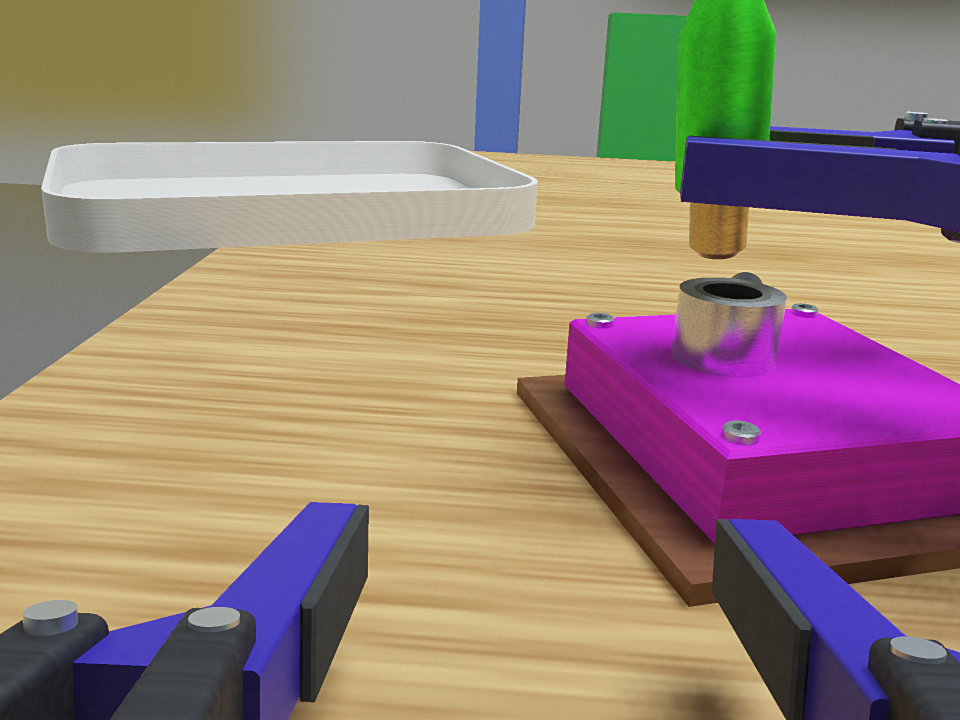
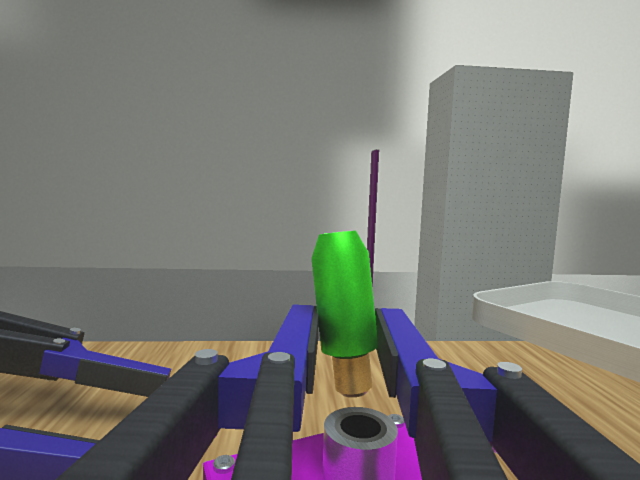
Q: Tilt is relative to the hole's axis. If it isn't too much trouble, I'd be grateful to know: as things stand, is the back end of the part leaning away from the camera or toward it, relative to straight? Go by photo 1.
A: Toward
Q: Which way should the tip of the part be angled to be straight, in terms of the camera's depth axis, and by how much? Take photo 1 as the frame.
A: Toward the camera, 9°
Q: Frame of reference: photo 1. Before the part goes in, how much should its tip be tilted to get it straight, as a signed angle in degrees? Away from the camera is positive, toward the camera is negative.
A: -9°
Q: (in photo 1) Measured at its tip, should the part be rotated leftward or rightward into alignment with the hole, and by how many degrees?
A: Leftward, 5°
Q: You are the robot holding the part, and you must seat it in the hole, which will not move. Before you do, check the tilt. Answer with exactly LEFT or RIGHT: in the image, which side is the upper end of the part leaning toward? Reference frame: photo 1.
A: LEFT
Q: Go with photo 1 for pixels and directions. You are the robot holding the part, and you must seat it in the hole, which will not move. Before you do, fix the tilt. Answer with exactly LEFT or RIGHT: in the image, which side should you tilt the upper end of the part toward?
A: RIGHT
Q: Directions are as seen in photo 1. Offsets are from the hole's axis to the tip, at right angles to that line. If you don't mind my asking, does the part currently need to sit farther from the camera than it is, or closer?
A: farther
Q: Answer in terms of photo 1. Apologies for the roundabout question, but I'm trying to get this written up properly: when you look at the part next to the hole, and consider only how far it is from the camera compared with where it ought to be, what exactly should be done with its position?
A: Move it farther from the camera
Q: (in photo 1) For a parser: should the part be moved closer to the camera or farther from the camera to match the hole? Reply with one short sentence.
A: It should be moved farther from the camera.
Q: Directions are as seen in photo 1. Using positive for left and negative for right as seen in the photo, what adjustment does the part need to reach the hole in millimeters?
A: -4.1 mm
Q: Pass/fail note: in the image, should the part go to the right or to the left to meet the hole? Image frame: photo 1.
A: To the right
